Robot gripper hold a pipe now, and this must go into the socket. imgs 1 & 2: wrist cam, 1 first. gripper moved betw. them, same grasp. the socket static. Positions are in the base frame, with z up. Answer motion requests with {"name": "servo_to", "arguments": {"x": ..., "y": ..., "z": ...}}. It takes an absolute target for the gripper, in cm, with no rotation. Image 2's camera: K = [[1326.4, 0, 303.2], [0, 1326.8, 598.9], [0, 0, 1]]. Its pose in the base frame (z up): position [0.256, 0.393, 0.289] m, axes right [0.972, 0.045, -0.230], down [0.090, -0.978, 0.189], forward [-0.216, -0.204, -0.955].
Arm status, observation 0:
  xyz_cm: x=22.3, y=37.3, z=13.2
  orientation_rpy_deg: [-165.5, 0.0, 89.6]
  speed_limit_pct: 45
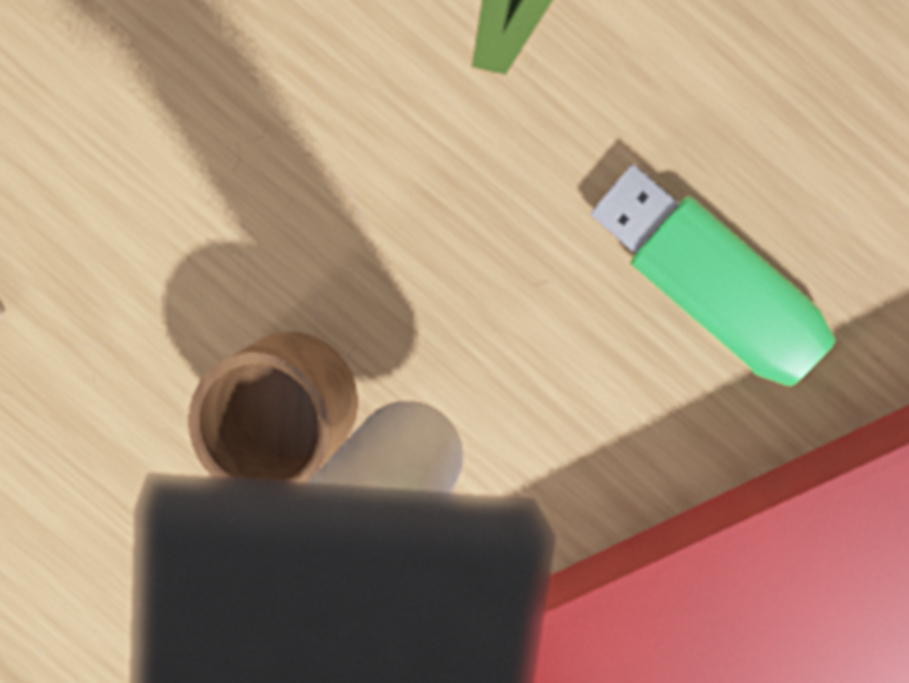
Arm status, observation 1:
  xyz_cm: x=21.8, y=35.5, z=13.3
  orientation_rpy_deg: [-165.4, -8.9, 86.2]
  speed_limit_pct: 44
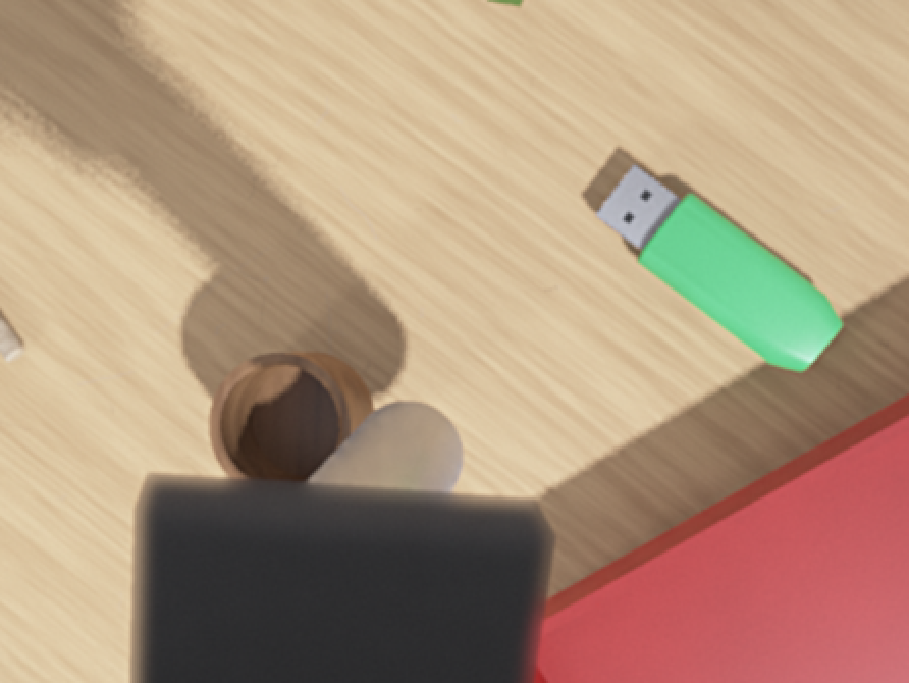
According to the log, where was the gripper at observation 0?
x=22.3, y=37.3, z=13.2
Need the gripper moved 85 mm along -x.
{"name": "servo_to", "arguments": {"x": 13.3, "y": 35.5, "z": 13.3}}
